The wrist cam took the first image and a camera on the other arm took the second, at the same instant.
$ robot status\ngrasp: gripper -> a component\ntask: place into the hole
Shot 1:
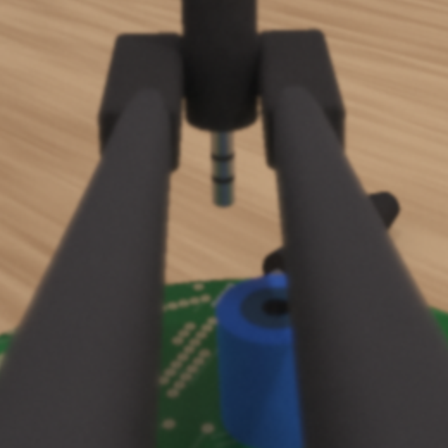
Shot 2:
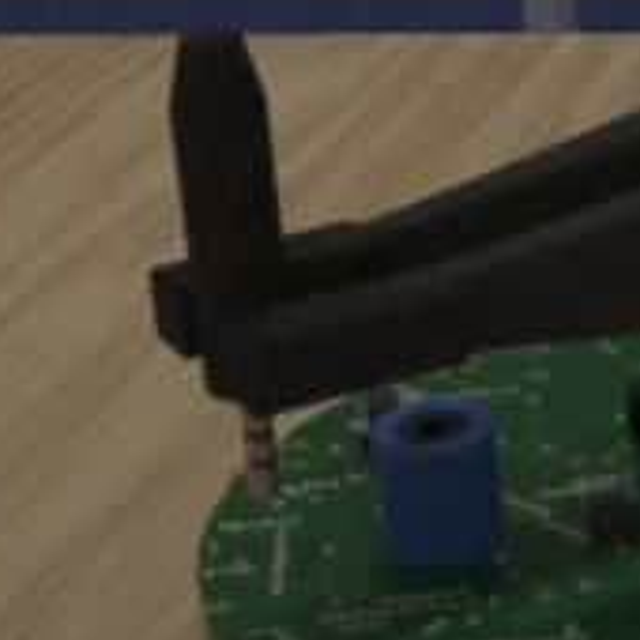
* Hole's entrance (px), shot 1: x=276, y=307
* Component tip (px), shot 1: x=223, y=204
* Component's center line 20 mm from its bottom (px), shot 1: x=220, y=77
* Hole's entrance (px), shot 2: x=431, y=425
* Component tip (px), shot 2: x=266, y=496
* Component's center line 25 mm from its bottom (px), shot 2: x=240, y=290
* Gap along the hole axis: 1.6 mm
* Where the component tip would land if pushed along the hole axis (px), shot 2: x=267, y=508
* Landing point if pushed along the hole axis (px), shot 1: x=224, y=214
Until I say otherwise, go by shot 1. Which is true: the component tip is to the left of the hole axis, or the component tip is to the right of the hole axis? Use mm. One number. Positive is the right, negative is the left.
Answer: -6.5
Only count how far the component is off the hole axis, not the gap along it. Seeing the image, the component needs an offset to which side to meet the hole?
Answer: The right
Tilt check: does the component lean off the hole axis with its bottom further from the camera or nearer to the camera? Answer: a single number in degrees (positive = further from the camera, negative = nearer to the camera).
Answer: 2
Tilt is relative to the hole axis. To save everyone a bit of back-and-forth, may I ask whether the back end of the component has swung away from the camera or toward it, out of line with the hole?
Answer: Toward
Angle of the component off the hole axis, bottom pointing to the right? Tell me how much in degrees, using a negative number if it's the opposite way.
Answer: -1
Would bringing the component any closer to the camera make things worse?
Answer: No
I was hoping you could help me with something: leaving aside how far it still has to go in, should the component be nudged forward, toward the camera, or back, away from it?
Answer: forward
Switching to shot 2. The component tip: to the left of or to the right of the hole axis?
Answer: Left
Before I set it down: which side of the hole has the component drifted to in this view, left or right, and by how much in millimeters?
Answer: Left, 20.3 millimeters
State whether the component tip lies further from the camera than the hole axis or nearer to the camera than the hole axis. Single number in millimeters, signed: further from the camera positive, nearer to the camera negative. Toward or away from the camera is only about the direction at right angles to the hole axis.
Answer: -14.8
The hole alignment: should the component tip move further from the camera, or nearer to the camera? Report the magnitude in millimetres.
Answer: 14.8 mm further
